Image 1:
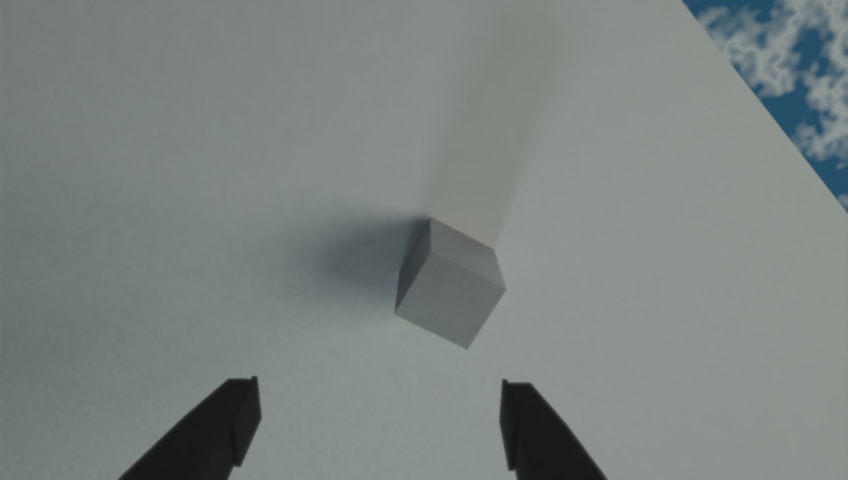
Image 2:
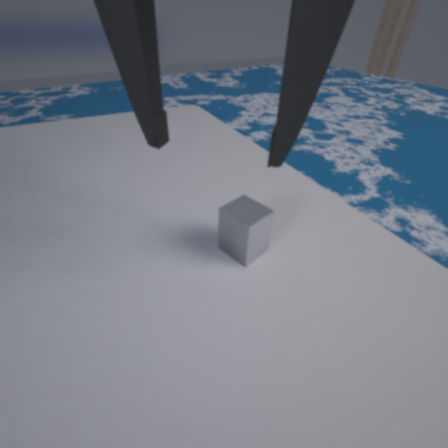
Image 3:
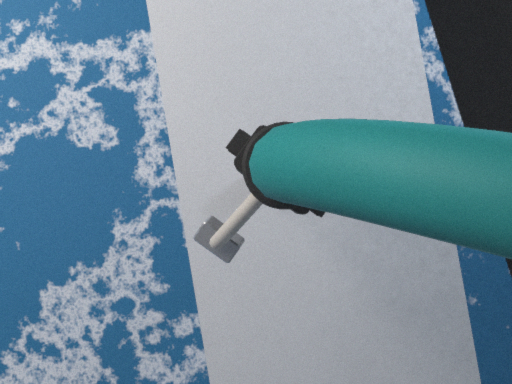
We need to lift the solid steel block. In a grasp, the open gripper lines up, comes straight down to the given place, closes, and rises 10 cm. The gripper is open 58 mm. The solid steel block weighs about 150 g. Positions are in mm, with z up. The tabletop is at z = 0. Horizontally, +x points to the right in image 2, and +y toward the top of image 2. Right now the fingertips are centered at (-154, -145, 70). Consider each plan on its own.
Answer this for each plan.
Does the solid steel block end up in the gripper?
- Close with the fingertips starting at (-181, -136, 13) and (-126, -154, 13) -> No
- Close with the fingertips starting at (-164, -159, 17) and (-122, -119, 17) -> Yes
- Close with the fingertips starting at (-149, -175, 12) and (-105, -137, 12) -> Yes
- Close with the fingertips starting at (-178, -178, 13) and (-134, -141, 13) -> No
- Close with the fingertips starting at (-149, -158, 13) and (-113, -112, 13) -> Yes
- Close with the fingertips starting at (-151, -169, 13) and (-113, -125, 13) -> Yes
